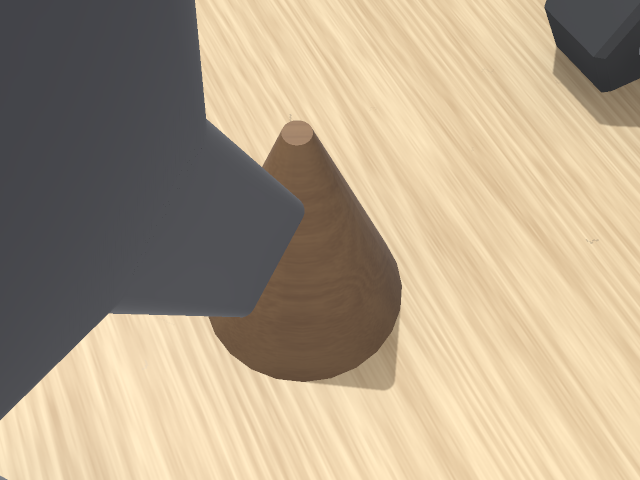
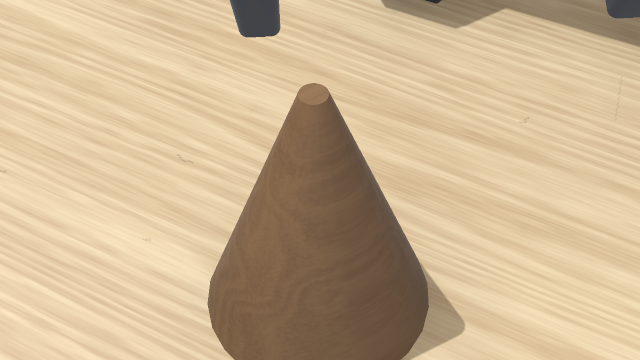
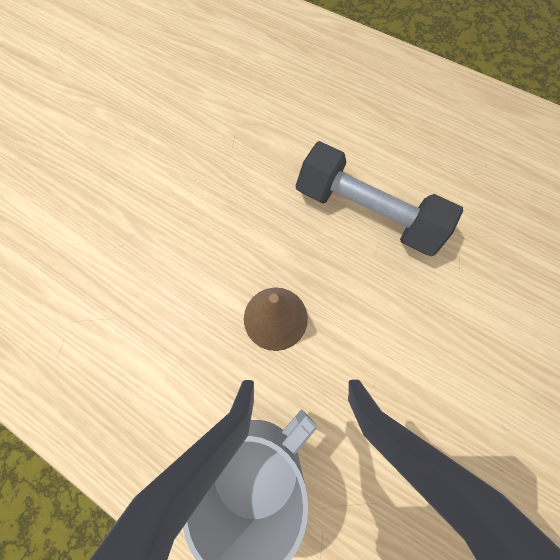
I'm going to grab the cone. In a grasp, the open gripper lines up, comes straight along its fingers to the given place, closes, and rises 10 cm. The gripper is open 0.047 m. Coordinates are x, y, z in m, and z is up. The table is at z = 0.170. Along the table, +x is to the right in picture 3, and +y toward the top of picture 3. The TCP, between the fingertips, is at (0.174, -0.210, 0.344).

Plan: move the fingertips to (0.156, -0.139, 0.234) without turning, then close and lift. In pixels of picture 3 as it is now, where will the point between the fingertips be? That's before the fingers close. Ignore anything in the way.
(272, 304)

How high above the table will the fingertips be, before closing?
0.064 m

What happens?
It's held firmly, and lifts cleanly.

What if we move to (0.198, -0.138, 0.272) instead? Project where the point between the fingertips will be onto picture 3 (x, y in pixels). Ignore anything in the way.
(324, 292)

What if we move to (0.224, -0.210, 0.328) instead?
(392, 390)
